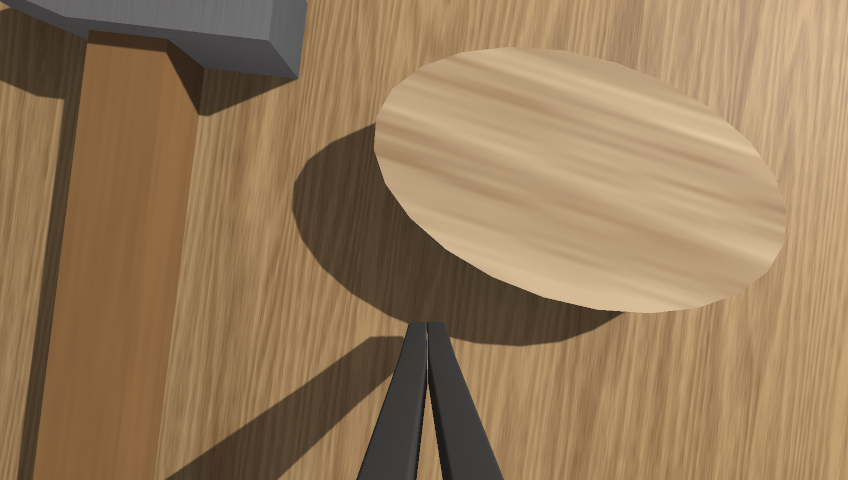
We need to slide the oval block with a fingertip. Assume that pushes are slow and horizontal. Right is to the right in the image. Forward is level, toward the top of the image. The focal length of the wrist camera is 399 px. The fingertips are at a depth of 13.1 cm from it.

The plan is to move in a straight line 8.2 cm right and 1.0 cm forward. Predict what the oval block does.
It slides along with almost no turn.

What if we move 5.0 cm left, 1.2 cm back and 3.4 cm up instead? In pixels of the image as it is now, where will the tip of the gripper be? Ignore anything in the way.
[223, 415]
